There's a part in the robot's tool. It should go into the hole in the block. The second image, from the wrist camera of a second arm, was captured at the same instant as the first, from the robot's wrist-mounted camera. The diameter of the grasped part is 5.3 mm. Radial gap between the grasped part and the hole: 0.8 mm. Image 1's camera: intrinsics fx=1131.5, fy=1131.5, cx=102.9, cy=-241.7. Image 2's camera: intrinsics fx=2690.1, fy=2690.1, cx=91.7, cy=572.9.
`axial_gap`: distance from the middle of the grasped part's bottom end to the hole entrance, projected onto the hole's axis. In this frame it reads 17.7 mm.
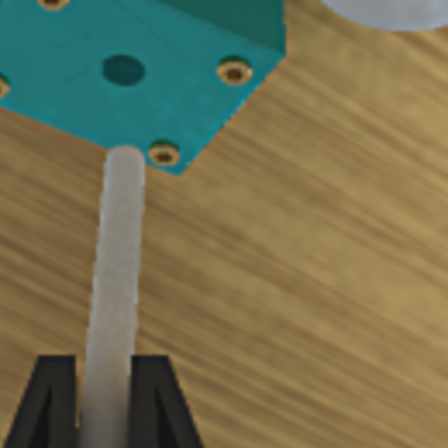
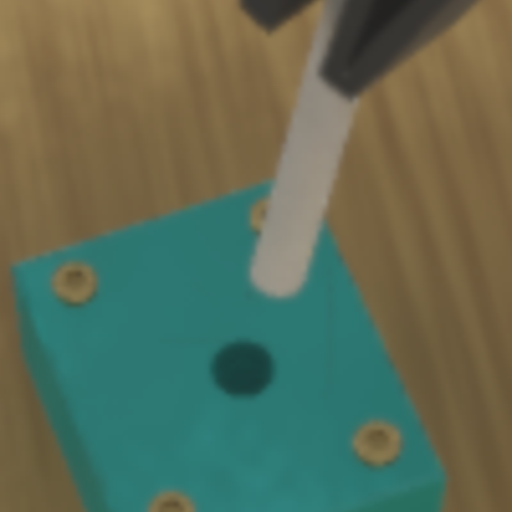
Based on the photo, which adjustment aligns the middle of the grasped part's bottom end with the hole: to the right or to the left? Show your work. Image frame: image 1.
Leading end at (125, 161), hole at (123, 70)
Gap along the axis ≈ 17.7 mm
Pushed straight in, it lands at (136, 59)
Its miss has a component of 12.0 px to the right
Scale that way ≈ 6.73 px/mm
Offset = 12.0 / 6.73 = 1.8 mm
=> left
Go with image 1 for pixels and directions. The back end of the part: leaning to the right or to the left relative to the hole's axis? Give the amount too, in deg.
1° right
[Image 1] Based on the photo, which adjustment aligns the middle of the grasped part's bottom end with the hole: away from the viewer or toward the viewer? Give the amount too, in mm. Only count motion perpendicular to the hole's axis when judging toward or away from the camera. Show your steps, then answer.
Image 1: leading end at (125, 161), hole at (123, 70)
Image 2: leading end at (277, 274), hole at (242, 369)
Let g be the gap along the axis, d the offset away from image 1's camera, and s the offset to the right in image 1
s ≈ 1.8 mm
In image 1 it looks 11.7 mm out along the axis: 0.76 g + 0.65 d = 11.7
In image 2 it looks 9.3 mm out along the axis: 0.49 g - 0.6 d - 0.63 s = 9.3
Solving: g = 17.8 mm, d = -2.8 mm
=> 2.8 mm away
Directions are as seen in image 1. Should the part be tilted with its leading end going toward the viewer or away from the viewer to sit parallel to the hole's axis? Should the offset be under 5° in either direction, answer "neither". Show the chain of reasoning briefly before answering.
If it were straight, the part would be seen about 54° from end-on
It's seen about 42° from end-on
Its back end leans 54 - 42 = 12° toward the viewer, so its leading end points away from the viewer
=> toward
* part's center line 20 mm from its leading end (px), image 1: (116, 279)
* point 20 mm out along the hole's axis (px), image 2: (244, 267)
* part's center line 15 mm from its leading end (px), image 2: (305, 175)
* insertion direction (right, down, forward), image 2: [0.04, 0.43, 0.90]
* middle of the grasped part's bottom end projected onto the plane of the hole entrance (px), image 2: (274, 364)
